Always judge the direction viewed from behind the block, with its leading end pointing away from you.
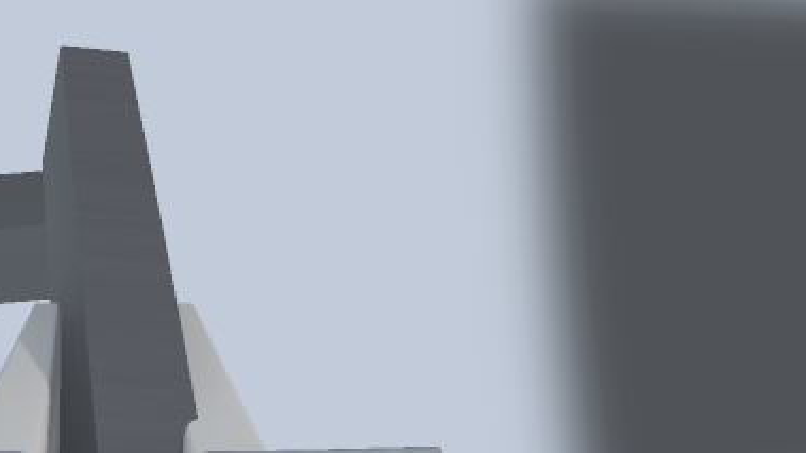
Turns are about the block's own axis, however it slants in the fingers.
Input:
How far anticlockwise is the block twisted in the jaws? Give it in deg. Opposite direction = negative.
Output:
-10.1
